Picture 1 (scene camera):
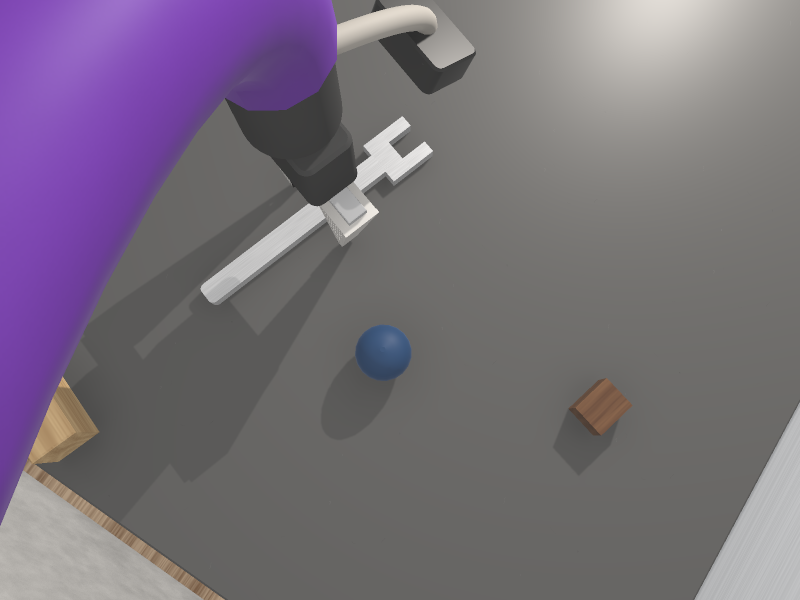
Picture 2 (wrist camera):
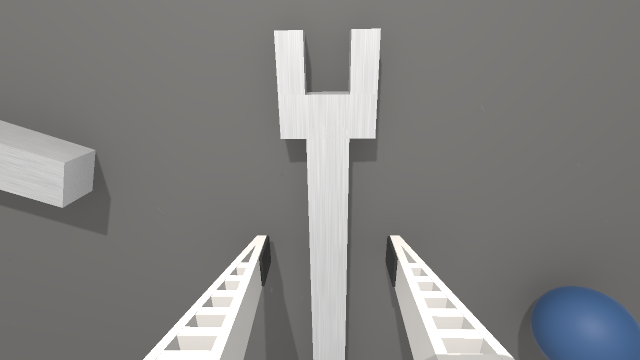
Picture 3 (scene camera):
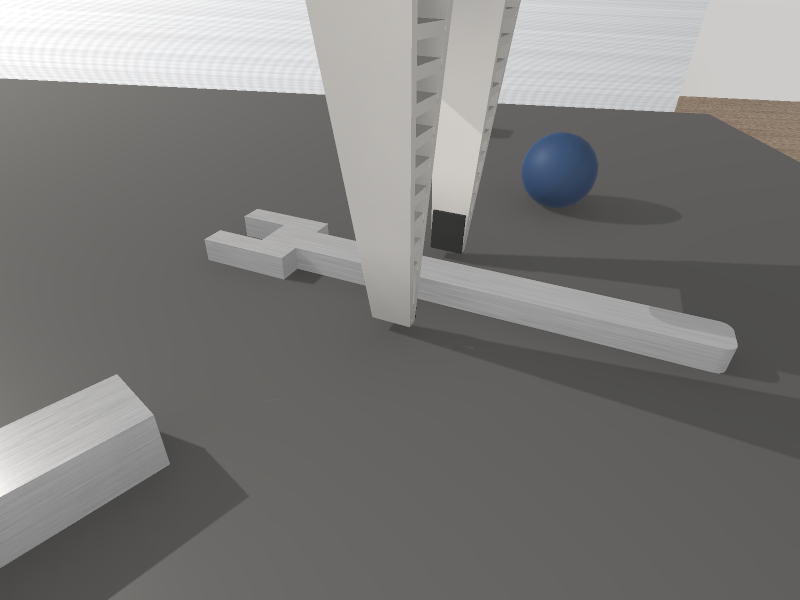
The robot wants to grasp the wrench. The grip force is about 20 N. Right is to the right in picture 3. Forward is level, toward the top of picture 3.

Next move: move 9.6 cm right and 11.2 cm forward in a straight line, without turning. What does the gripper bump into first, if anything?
The wrench
